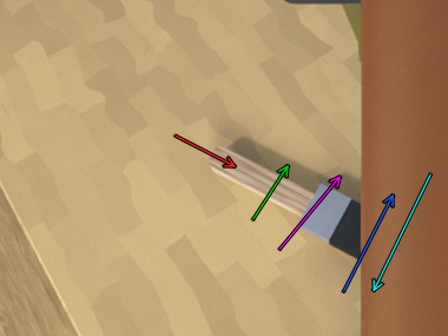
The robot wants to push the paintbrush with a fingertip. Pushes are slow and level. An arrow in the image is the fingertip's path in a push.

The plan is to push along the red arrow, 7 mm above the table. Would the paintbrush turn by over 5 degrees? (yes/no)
no
